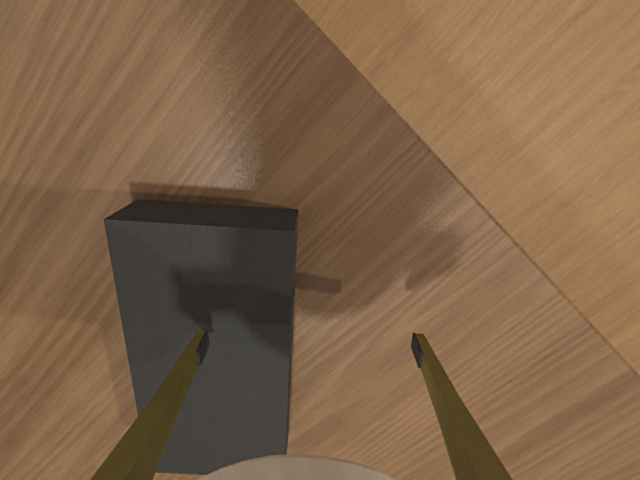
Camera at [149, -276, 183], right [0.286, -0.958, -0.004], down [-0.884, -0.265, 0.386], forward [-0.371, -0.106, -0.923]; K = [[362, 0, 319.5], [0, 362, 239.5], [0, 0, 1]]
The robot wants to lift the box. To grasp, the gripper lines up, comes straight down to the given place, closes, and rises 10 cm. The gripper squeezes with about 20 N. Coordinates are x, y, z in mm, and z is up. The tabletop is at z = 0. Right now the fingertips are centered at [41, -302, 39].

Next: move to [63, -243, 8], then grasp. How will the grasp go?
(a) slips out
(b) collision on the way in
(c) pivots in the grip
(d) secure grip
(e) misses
d

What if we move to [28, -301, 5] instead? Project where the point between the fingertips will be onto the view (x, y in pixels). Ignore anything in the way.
[303, 317]

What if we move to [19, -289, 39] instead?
[273, 366]
